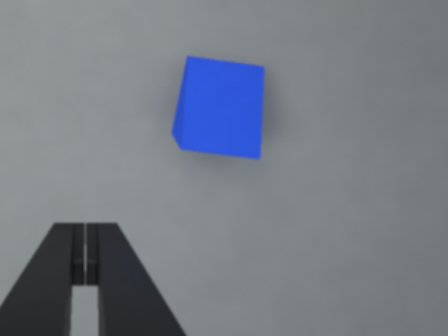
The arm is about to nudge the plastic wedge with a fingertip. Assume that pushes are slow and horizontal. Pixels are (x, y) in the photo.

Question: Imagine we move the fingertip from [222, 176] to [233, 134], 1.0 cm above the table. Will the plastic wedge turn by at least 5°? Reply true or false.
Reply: true

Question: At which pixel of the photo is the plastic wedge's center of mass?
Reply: [218, 115]

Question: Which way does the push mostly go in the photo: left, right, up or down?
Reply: up
